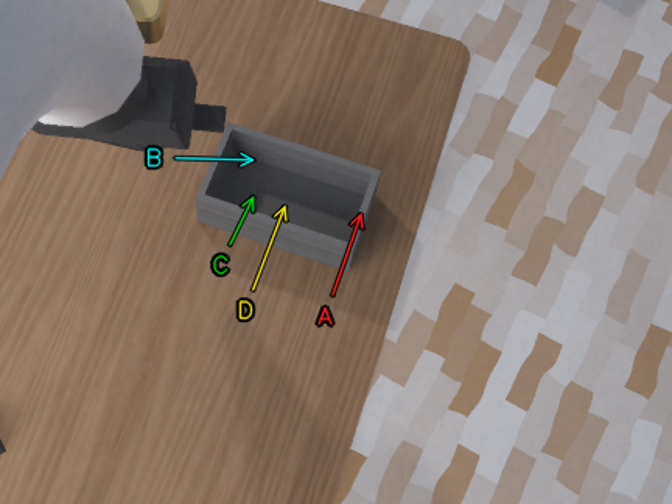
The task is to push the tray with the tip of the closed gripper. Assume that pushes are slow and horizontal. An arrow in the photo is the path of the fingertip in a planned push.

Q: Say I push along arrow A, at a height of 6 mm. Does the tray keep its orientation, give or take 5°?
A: No.
